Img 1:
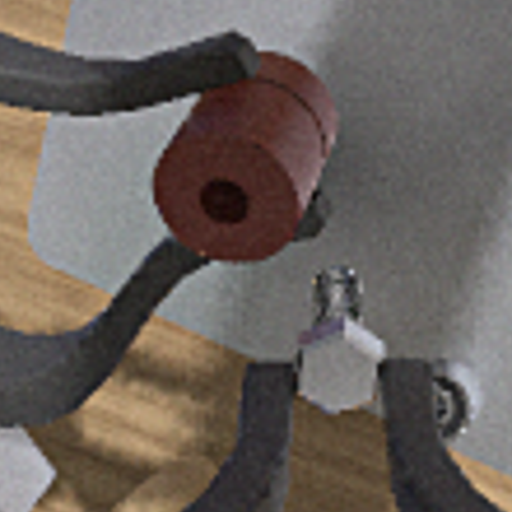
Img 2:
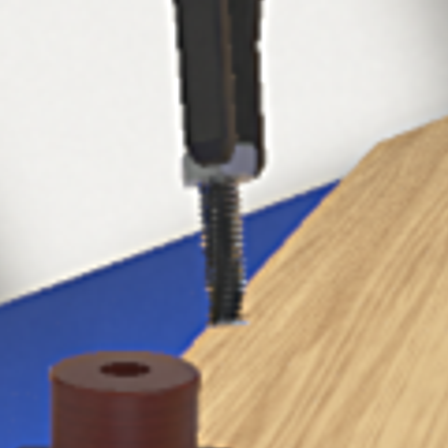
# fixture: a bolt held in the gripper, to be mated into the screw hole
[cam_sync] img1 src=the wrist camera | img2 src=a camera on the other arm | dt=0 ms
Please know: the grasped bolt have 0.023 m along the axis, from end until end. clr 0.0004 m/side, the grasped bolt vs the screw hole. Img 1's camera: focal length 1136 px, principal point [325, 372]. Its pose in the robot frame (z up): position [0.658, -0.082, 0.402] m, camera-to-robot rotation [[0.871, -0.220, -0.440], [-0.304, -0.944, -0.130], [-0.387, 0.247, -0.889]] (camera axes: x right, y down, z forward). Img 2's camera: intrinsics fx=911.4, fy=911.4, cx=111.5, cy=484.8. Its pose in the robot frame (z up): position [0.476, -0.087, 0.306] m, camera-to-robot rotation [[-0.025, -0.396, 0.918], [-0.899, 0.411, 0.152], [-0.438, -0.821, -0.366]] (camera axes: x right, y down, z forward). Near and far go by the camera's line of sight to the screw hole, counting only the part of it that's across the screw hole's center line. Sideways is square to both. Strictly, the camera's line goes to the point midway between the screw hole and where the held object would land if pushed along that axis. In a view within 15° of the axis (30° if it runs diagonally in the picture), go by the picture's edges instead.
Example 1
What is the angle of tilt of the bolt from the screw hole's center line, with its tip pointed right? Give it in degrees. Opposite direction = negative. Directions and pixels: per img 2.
6.0
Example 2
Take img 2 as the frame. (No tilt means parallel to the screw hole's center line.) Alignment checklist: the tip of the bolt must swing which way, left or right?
left
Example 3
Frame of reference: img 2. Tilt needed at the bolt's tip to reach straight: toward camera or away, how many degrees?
Away, 15.3°
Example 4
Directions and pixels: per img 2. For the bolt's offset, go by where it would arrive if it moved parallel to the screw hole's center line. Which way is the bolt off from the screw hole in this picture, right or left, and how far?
Right, 13 mm
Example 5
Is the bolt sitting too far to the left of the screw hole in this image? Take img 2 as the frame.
No
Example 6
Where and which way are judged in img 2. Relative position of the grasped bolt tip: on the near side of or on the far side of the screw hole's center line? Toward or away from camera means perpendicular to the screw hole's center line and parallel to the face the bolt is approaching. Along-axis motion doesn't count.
Far side
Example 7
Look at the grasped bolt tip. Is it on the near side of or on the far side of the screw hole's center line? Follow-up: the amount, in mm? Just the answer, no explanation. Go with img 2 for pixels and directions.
Far side, 11 mm
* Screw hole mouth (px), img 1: [224, 202]
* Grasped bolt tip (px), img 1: [337, 285]
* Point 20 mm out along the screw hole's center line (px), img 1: [174, 295]
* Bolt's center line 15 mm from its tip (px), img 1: [337, 341]
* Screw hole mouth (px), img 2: [125, 369]
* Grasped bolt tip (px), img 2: [227, 326]
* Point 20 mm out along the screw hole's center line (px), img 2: [126, 206]
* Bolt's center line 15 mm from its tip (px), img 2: [220, 213]
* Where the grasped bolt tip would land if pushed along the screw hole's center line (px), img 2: [226, 349]
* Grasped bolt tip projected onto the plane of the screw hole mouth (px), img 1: [342, 271]
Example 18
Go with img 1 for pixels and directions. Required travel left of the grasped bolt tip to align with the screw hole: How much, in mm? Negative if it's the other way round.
17
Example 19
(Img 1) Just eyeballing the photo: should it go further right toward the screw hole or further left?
It should go further left.
